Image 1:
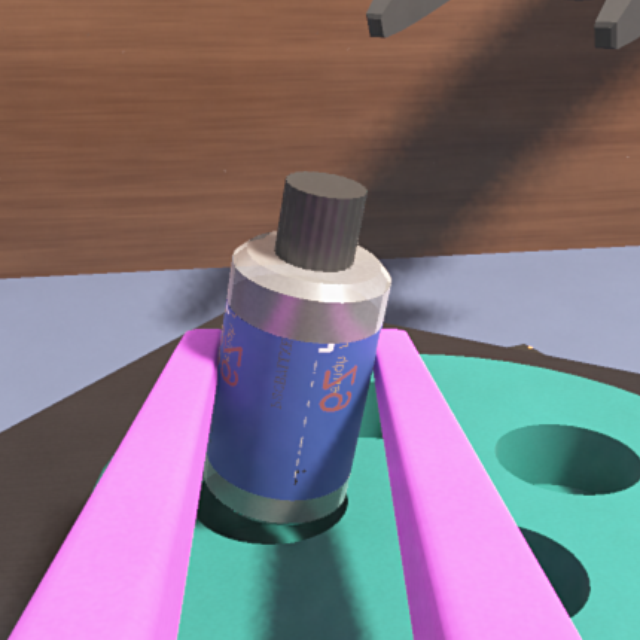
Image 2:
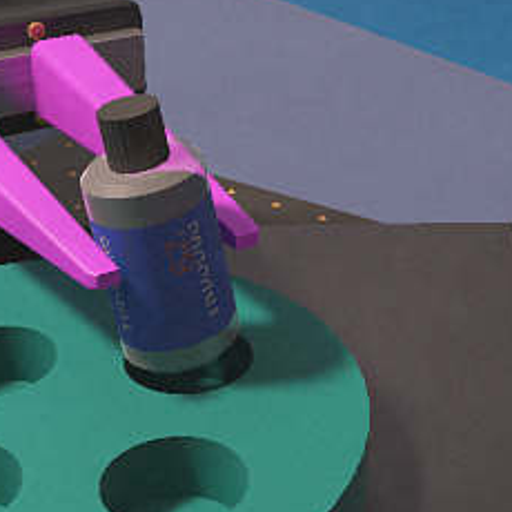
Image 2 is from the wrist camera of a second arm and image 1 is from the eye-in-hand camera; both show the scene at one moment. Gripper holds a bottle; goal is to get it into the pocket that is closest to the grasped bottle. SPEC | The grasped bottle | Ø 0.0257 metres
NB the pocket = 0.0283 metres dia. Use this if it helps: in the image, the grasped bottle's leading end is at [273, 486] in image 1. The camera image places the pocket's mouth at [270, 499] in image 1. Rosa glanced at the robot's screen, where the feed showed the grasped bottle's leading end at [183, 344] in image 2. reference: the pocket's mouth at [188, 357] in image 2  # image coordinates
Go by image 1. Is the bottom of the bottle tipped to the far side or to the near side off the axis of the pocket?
far side
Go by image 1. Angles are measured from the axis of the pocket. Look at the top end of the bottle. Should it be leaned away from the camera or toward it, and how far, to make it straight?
Away from the camera, 5 degrees
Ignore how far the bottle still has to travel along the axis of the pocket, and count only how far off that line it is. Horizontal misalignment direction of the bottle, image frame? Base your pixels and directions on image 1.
right
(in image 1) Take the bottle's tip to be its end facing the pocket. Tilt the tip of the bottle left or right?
Right
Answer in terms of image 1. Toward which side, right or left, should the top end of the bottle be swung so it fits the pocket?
left
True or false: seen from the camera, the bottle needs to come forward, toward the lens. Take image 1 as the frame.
False
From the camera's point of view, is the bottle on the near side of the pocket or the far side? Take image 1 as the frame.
The near side.
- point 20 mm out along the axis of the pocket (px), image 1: [269, 398]
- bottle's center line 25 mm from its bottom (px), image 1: [295, 364]
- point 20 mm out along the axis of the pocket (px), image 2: [186, 276]
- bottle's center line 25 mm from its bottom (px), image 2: [159, 244]
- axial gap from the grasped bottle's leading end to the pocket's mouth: 3.1 mm
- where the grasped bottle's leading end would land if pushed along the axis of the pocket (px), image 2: [184, 356]
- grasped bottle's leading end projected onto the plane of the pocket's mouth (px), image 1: [273, 501]
